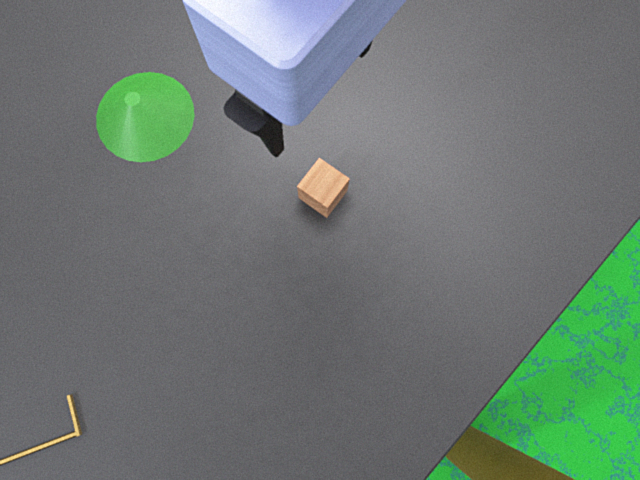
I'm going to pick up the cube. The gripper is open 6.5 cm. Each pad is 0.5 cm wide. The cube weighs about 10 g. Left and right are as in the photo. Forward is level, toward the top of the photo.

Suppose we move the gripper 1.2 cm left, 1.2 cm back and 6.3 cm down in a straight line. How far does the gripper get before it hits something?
All the way
